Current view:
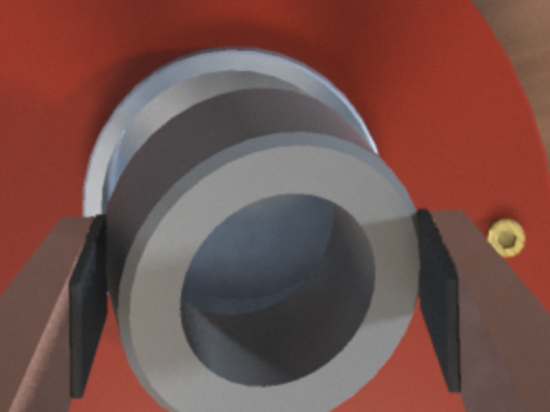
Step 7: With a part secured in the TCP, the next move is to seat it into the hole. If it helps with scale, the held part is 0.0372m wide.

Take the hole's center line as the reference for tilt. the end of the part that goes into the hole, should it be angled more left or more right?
right
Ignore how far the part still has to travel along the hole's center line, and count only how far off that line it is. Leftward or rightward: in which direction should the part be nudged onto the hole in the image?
Leftward
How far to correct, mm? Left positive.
2 mm
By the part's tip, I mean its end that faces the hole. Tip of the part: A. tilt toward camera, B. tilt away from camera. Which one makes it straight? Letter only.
B
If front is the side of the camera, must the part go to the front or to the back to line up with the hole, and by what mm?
To the back, 2 mm.
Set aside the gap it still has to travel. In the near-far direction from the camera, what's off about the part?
It's too near the camera.
